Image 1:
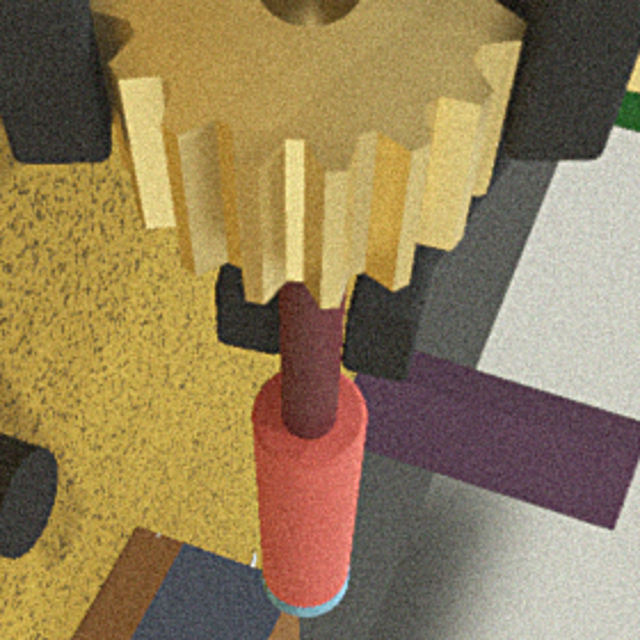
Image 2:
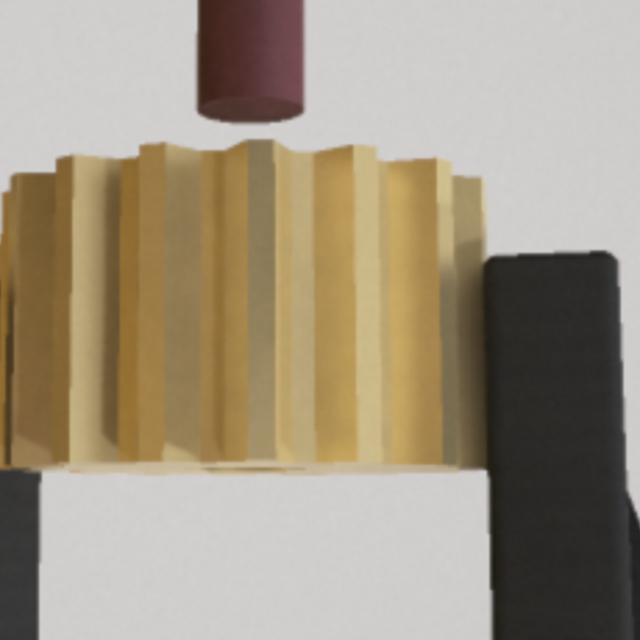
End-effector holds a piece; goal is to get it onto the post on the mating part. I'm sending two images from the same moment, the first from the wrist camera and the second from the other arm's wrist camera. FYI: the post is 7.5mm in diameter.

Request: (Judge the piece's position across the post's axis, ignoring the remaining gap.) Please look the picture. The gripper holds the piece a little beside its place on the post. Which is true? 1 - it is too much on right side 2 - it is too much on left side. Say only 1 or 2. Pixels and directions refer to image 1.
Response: 2
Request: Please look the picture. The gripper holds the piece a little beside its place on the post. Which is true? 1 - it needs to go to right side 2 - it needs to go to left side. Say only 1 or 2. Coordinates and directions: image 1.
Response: 1
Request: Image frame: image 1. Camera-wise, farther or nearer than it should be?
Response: Nearer
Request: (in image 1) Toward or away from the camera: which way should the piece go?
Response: Away from the camera
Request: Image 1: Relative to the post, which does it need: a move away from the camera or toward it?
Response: away
